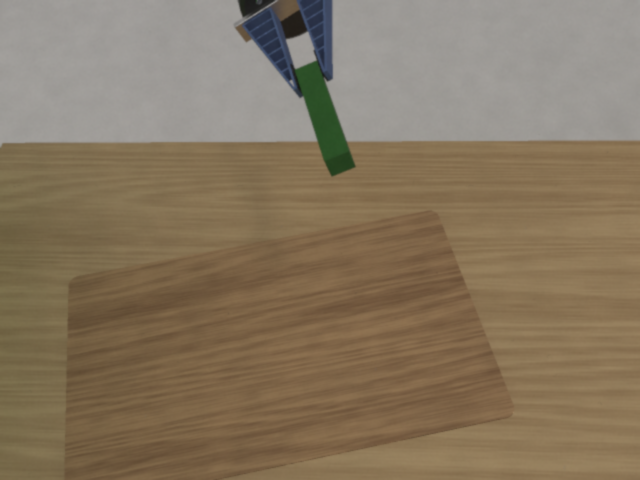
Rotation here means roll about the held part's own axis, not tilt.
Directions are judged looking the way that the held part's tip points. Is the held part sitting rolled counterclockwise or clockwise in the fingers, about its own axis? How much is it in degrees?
counterclockwise, 10°
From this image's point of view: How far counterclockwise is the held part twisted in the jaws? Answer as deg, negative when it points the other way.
-10
